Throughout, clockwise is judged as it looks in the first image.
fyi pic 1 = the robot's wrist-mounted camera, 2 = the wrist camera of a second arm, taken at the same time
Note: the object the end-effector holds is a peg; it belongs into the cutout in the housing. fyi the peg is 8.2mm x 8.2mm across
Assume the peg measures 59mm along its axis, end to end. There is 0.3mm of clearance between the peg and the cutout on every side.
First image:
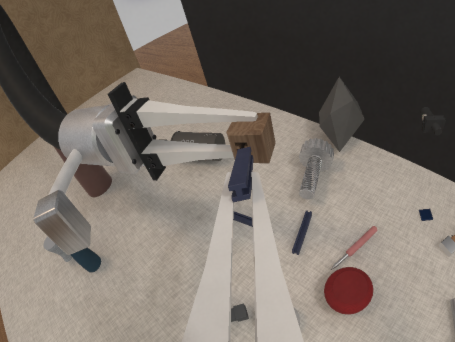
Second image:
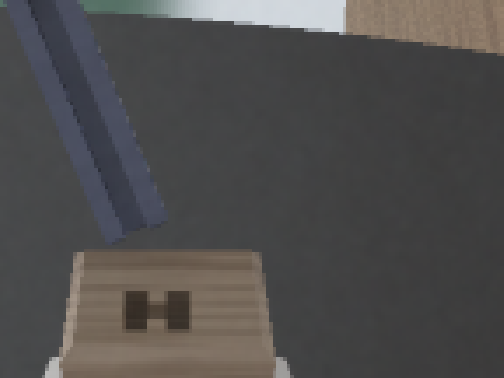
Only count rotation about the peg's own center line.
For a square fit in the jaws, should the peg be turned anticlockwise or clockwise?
clockwise
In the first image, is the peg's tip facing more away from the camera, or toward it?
away
